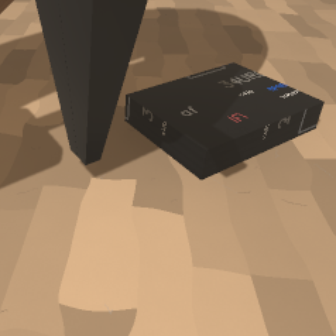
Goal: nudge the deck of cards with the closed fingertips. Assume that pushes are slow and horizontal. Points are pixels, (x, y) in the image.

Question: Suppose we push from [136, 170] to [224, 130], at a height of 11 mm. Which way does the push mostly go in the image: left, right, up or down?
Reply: right

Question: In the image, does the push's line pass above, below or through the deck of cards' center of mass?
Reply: Below it

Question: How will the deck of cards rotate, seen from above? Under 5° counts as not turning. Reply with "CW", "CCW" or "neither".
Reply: CCW
